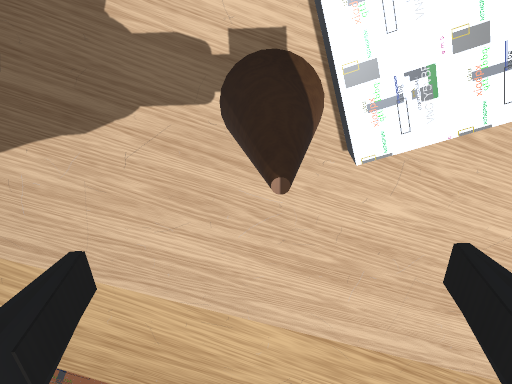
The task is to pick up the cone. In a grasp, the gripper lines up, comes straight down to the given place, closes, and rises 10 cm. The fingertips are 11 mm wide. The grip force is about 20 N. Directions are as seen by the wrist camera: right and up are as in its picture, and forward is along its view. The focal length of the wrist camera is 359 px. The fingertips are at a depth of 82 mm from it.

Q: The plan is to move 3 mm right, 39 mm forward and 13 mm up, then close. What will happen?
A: The fingers miss it, and close on air.

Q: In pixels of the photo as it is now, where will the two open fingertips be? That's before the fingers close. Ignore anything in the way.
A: [153, 207] and [395, 201]

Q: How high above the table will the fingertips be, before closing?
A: 114 mm

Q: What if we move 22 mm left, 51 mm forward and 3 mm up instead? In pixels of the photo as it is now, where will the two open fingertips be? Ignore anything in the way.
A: [95, 231] and [313, 226]

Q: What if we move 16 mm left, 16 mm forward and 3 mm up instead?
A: [58, 246] and [355, 240]

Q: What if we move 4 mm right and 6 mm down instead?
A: [106, 297] and [463, 290]

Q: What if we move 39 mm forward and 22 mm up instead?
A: [143, 181] and [385, 175]
